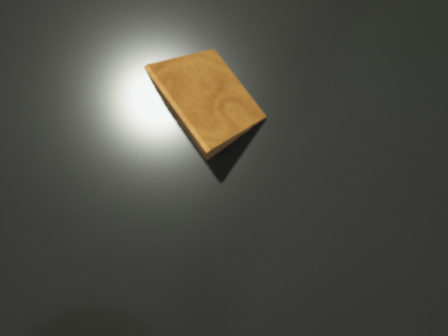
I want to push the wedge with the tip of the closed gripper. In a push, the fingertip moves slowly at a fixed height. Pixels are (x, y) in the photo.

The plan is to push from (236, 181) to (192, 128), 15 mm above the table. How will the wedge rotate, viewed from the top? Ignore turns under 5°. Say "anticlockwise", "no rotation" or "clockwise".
clockwise
